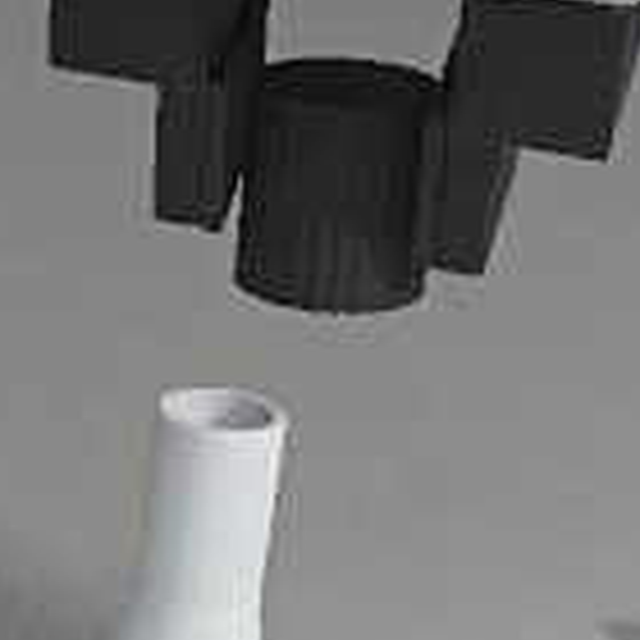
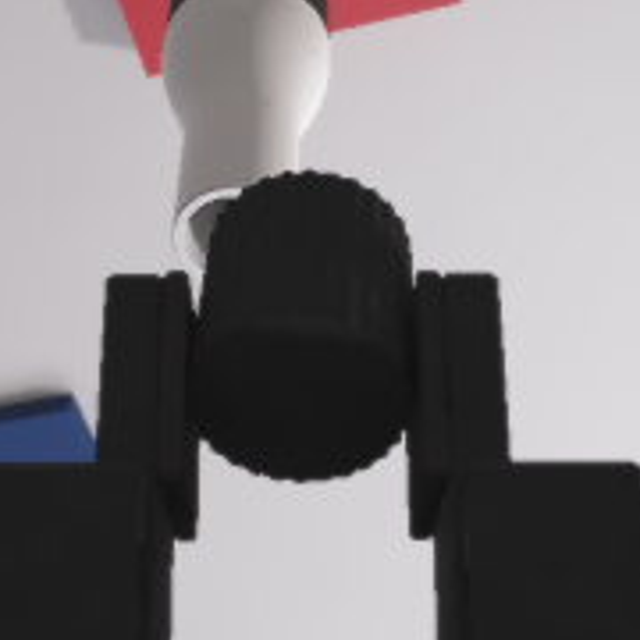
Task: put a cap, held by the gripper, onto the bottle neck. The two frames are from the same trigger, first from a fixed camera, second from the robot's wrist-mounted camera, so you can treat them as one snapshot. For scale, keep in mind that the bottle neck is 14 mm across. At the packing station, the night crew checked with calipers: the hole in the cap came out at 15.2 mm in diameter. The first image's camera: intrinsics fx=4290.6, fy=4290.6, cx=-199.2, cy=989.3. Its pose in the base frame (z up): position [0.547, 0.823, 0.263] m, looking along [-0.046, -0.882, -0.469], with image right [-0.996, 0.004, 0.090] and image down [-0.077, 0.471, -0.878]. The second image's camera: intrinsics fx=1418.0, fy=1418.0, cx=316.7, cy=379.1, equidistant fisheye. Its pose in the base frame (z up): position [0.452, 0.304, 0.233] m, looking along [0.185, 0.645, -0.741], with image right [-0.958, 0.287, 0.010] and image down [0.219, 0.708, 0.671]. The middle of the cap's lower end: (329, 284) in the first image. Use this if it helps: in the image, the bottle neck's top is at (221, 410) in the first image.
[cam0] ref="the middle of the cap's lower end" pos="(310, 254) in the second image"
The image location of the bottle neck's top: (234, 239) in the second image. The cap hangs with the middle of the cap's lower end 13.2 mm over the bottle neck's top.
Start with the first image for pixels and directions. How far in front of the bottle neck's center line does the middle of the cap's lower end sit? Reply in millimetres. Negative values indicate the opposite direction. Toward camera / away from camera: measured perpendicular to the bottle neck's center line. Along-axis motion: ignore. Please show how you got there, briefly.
The first image: leading end at (329, 284), bottle neck at (221, 410)
The second image: leading end at (310, 254), bottle neck at (234, 239)
Let g be the gap along the axis, d the offset away from the first image's camera, and s the offset to the right in the first image
s ≈ 9.3 mm
In the first image it looks 14.6 mm out along the axis: 0.94 g + 0.34 d = 14.6
In the second image it looks 1.1 mm out along the axis: 0.6 g - 0.78 d - 0.18 s = 1.1
Solving: g = 13.2 mm, d = 6.6 mm
Answer: -6.6
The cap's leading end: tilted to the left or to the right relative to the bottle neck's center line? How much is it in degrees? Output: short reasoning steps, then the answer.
Leading end at (329, 284)
20 mm back along its center line: (346, 99)
If it were straight, that would be at (357, 100)
The difference has a component of 10.7 px to the left
At about 9.65 px/mm, that's 10.7 / 9.65 = 1.1 mm
Its back end leans asin(1.1 / 20) = 3° that way, so its leading end points to the right
Answer: 3 degrees right
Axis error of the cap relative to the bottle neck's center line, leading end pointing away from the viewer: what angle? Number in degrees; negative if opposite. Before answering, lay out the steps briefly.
Leading end at (329, 284)
20 mm back along its center line: (346, 99)
If it were straight, that would be at (357, 100)
The difference has a component of 0.4 px away from the viewer
At about 2.63 px/mm, that's 0.4 / 2.63 = 0.2 mm
Its back end leans asin(0.2 / 20) = 1° that way, so its leading end points toward the viewer
Answer: -1
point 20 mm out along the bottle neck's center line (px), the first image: (247, 229)
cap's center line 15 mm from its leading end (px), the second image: (302, 353)
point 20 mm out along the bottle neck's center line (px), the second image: (227, 358)
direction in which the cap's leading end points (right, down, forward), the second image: [0.05, -0.67, 0.74]
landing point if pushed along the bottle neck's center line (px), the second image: (309, 180)
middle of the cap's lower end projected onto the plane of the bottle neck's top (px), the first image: (310, 401)
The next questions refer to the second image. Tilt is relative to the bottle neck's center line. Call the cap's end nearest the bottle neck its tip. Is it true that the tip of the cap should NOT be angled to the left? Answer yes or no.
no
